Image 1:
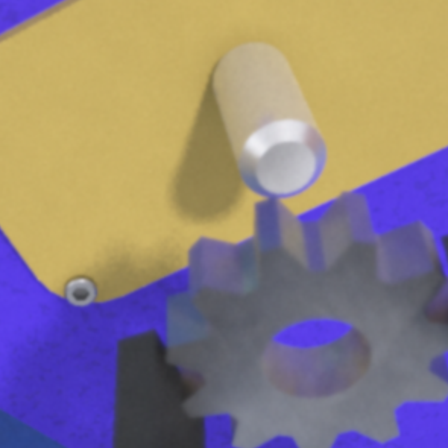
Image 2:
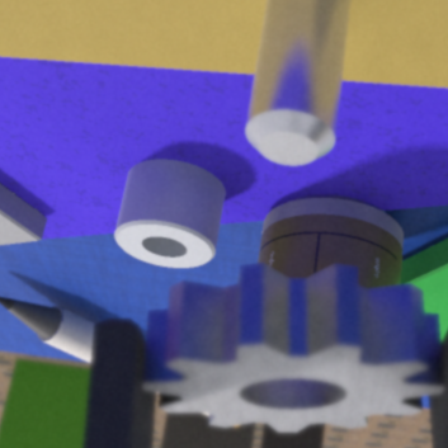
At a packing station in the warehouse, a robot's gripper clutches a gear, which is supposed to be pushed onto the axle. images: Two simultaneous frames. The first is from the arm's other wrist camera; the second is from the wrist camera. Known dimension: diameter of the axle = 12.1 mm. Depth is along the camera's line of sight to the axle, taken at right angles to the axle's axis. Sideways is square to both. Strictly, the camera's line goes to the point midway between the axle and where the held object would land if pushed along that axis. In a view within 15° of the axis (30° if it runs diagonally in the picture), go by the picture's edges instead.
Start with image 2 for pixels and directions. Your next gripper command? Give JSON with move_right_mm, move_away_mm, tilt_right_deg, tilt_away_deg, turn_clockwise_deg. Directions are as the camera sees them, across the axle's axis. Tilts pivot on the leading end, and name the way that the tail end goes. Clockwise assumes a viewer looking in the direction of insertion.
{"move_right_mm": -3.4, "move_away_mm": 3.2, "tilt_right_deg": -7, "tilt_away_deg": 1, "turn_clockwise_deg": 0}

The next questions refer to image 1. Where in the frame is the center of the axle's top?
(285, 167)

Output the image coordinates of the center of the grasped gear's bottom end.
(308, 309)

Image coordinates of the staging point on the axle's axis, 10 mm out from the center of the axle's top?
(301, 207)

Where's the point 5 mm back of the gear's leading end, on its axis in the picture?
(313, 338)

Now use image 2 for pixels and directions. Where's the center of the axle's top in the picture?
(288, 149)

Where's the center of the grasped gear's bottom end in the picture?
(292, 323)

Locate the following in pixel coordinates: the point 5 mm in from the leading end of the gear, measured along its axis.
(292, 363)

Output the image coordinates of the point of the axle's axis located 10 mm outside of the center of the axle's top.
(279, 215)

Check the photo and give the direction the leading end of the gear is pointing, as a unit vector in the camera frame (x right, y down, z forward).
[0.01, -0.91, 0.41]

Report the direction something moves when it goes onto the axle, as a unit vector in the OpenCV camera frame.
[0.13, -0.91, 0.39]

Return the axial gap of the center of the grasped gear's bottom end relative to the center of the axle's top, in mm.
26 mm

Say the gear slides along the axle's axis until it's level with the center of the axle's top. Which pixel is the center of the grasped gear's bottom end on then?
(315, 139)

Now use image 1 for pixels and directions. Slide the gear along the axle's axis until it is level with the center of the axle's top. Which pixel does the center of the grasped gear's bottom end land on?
(268, 195)

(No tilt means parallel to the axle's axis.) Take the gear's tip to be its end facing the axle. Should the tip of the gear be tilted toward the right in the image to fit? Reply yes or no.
no

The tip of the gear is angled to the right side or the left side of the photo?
It is angled to the right side.
